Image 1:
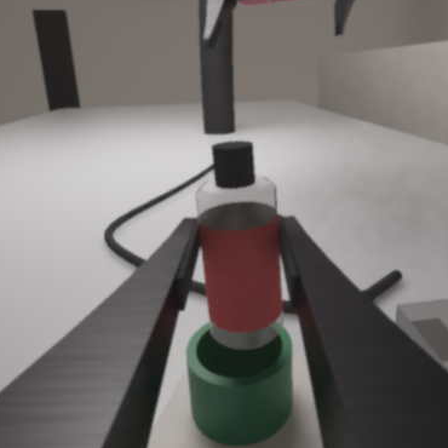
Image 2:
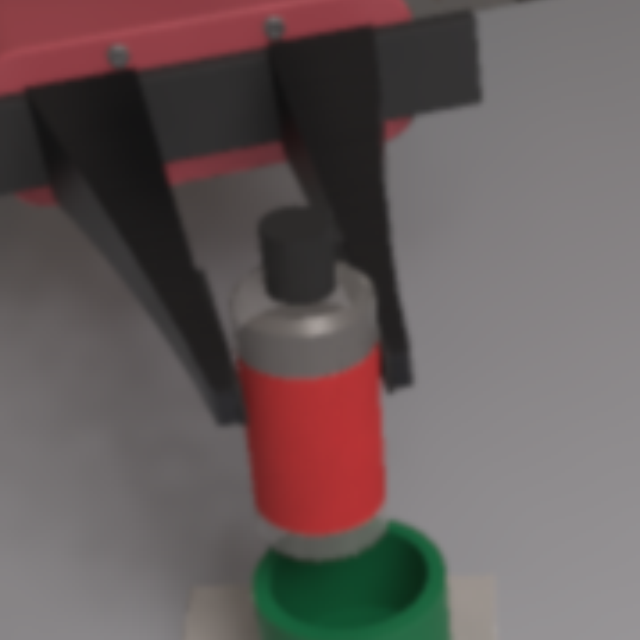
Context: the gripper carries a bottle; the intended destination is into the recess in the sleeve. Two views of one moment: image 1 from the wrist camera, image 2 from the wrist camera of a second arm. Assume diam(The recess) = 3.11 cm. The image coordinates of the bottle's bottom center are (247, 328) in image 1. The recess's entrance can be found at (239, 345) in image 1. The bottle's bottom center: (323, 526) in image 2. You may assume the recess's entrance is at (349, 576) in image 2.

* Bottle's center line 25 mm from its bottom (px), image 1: (241, 262)
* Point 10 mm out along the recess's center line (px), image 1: (238, 320)
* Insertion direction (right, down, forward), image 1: [0.02, 0.96, 0.26]
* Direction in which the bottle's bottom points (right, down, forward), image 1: [0.06, 0.96, 0.27]
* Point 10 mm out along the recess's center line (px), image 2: (344, 536)
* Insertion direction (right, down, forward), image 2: [0.03, 0.71, 0.70]
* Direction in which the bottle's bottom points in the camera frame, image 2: [0.00, 0.72, 0.69]
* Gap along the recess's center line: 9.9 mm
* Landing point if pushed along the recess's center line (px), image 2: (328, 566)
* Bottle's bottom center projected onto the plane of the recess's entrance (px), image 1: (248, 352)
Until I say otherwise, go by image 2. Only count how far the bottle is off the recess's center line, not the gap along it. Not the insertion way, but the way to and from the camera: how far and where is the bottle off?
3.8 mm too far from the camera
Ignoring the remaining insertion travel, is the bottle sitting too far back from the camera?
Yes.
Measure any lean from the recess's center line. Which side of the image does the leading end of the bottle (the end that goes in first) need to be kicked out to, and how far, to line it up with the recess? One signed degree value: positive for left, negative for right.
-1.9°
